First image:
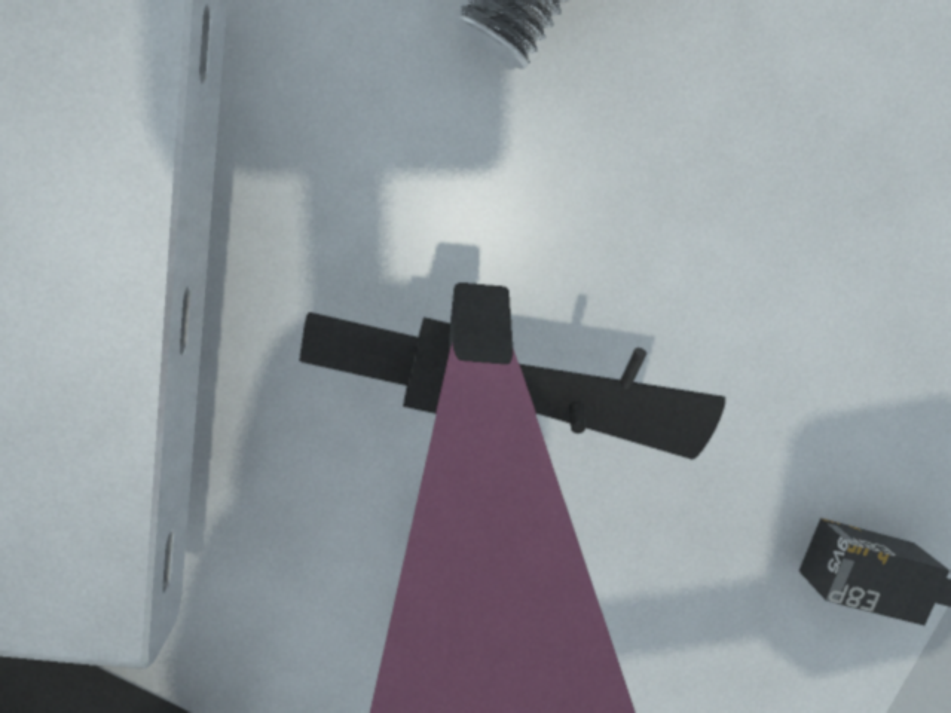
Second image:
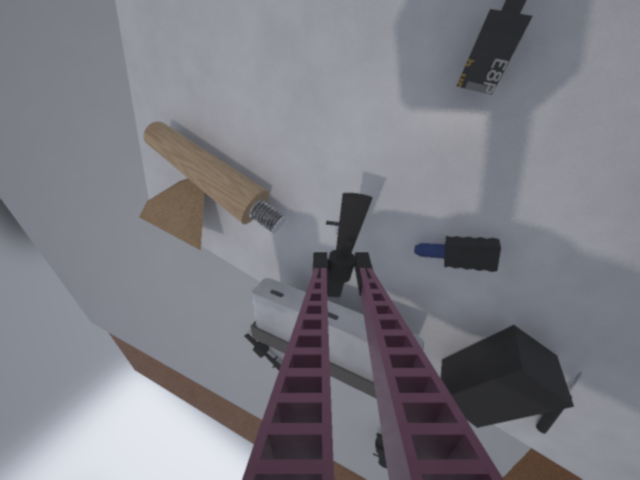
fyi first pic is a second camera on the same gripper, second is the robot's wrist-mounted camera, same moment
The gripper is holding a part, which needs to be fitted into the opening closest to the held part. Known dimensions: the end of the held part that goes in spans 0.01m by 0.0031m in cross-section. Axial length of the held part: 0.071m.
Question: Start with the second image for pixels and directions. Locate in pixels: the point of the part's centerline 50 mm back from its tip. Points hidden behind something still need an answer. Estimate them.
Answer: (348, 231)
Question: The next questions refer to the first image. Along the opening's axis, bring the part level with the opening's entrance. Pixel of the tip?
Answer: (185, 321)
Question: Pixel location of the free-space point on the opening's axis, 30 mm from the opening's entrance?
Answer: (369, 345)
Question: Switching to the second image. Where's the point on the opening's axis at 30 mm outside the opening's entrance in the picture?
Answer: (334, 282)
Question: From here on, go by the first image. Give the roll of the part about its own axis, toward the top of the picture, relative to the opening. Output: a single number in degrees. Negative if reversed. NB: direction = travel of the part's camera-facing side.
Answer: -25
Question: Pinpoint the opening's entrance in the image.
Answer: (185, 321)
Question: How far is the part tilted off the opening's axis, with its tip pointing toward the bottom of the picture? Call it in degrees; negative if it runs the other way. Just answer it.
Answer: -5
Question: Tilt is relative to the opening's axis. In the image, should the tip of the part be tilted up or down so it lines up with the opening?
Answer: down
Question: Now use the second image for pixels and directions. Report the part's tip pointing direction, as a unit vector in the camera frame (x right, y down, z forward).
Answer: [-0.14, 0.80, 0.59]
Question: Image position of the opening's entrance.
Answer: (330, 315)
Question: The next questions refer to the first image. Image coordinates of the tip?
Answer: (303, 337)
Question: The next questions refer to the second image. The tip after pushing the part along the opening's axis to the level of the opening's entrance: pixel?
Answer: (330, 315)
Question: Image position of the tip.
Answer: (332, 295)
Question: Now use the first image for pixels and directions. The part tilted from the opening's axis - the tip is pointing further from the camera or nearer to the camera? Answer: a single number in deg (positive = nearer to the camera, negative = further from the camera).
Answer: 1
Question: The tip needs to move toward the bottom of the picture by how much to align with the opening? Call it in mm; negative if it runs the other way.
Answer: 0
